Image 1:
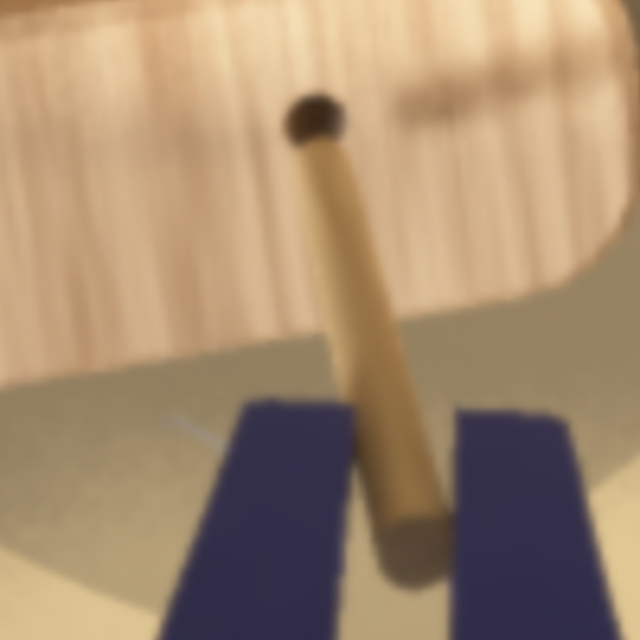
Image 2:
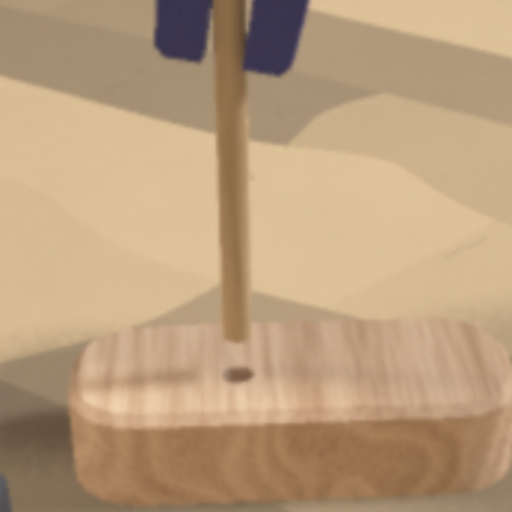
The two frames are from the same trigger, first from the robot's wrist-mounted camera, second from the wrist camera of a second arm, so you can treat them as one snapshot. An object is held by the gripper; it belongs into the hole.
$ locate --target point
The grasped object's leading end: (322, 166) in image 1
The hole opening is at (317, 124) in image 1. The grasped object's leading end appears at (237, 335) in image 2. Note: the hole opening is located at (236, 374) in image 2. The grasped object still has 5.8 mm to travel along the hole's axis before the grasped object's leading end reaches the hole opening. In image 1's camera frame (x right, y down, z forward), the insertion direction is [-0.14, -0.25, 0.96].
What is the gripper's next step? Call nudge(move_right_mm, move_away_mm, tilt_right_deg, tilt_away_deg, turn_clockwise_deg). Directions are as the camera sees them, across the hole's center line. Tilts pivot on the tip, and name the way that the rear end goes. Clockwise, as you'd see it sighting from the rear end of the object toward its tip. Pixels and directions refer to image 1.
nudge(0.3, -0.6, 0, 3, 0)
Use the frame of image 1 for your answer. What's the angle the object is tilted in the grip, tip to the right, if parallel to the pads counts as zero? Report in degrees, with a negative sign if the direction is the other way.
-8
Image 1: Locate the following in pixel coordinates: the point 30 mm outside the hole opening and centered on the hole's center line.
(363, 325)
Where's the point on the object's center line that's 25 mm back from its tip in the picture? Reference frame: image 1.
(360, 321)
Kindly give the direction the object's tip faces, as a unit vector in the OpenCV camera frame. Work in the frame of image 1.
[-0.14, -0.20, 0.97]
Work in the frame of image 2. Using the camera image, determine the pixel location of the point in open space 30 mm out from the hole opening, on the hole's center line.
(231, 171)
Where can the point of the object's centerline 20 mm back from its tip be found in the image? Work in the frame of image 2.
(233, 203)
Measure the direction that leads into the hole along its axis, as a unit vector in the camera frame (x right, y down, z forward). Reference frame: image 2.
[-0.01, 0.82, 0.57]
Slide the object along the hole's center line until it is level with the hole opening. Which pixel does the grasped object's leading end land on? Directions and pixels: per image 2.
(238, 372)
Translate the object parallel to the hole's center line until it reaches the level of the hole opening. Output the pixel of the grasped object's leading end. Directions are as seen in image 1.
(314, 132)
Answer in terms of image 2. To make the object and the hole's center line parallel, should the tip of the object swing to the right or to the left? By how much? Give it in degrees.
0°
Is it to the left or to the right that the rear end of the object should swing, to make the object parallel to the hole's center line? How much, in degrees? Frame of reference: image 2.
0°
